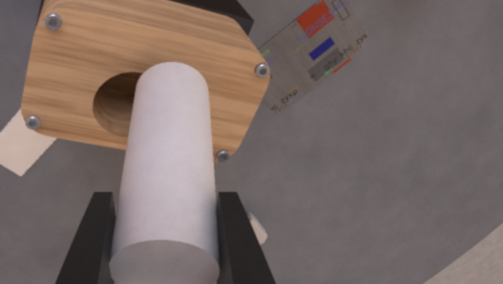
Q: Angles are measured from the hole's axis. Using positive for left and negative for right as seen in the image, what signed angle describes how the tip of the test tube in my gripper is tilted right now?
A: -10°
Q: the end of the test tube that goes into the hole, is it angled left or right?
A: right
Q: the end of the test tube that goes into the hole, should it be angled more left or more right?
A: left
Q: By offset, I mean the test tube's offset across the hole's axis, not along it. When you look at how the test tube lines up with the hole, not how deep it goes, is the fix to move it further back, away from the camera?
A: Yes
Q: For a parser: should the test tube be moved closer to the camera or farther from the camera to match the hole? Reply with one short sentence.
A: It should be moved farther from the camera.
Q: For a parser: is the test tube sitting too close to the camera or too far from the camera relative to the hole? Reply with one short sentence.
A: It is too close to the camera.
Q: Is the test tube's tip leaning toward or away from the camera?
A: It's leaning toward the camera.
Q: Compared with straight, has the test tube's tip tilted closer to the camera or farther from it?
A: Closer to the camera.
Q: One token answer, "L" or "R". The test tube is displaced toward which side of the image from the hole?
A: R
